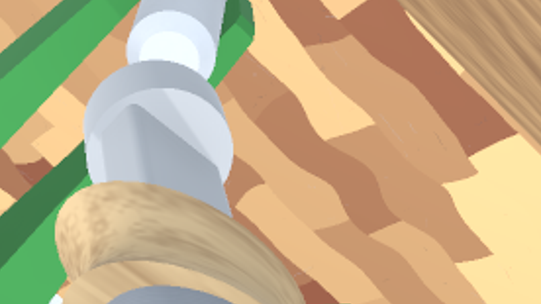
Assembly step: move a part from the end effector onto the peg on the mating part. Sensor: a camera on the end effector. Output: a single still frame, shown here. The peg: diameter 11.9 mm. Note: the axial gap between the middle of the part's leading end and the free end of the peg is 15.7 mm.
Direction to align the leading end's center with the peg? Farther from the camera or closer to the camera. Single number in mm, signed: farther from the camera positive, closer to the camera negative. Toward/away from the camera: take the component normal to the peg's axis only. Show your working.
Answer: Leading end at (153, 124), peg at (169, 59)
Gap along the axis ≈ 15.7 mm
Pushed straight on, it lands at (166, 73)
Its miss has a component of 13.3 px farther from the camera
Scale that way ≈ 7.07 px/mm
Offset = 13.3 / 7.07 = 1.9 mm
Answer: -1.9

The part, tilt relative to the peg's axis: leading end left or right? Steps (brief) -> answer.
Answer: Leading end at (153, 124)
30 mm back along its center line: (181, 254)
If it were straight, that would be at (121, 252)
The difference has a component of 58.0 px right
At about 9.82 px/mm, that's 58.0 / 9.82 = 5.9 mm
Its tail end leans asin(5.9 / 30) = 11° that way, so its leading end points left
Answer: Left
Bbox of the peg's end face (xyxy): [139, 31, 199, 87]
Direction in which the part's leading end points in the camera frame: [-0.14, -0.56, 0.82]
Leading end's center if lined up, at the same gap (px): (156, 110)
